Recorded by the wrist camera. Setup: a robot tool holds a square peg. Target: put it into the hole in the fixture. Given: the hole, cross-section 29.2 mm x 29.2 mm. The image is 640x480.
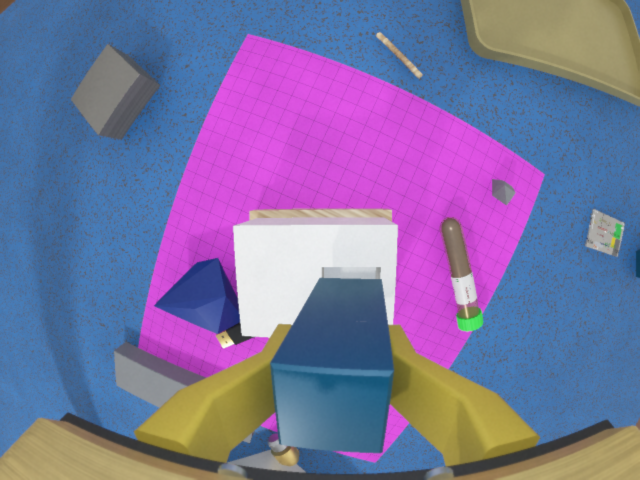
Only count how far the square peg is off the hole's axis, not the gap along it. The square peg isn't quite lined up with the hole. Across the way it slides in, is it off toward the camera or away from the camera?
away

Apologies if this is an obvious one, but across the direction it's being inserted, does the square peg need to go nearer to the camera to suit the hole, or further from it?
nearer

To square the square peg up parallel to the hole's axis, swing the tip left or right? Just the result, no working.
left
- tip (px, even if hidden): [350, 306]
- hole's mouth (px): [350, 295]
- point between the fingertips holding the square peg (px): [338, 350]
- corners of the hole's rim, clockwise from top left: [321, 266], [380, 266], [378, 321], [322, 321]
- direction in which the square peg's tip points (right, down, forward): [0.15, -0.15, 0.98]
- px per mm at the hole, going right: 2.0
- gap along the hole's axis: 11.5 mm
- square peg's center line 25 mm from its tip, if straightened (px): [352, 330]
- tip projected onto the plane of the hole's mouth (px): [349, 298]
